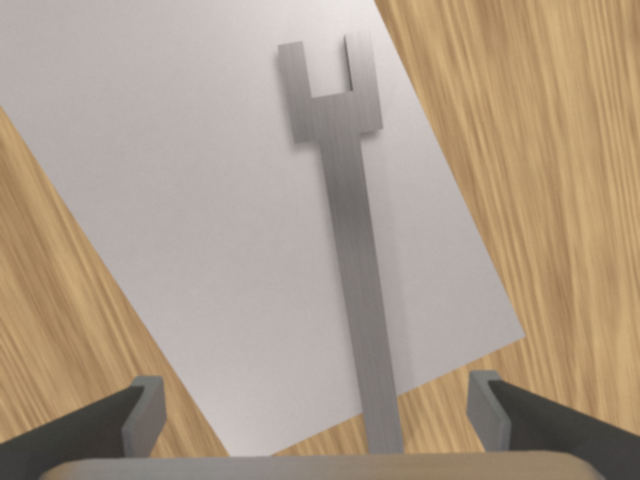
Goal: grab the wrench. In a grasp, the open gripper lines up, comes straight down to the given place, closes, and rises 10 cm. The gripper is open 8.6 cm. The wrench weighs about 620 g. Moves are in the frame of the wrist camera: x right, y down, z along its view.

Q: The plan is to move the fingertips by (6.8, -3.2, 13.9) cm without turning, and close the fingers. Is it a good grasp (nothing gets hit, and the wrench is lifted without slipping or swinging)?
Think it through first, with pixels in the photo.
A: Open fingertips: (363, 262) and (514, 260)
Their height above the table: 0.8 cm
Way in: a finger hits the wrench at (362, 252).
Answer: No

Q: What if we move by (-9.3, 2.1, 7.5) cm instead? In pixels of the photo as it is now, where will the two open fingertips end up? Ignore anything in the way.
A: (7, 390) and (204, 387)

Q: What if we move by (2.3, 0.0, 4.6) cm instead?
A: (264, 358) and (490, 354)

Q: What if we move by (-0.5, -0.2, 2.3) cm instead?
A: (170, 368) and (430, 364)

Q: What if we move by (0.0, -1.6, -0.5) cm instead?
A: (160, 347) and (472, 342)

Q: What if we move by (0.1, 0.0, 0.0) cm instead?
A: (168, 398) and (469, 393)

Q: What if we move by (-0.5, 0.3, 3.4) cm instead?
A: (181, 376) and (423, 372)

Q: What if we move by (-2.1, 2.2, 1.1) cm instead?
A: (107, 459) and (386, 454)
